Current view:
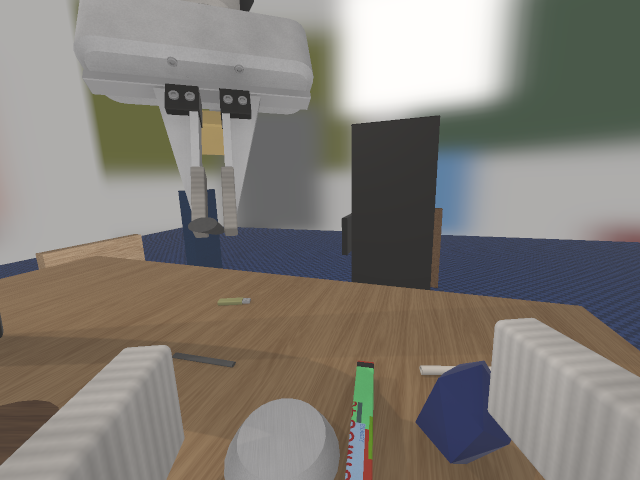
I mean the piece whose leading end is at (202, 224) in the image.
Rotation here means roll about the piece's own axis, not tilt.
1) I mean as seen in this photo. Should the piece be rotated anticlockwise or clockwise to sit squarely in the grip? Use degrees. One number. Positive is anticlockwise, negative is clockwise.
-8
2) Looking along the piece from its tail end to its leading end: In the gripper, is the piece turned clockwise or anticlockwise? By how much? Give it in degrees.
clockwise, 8°
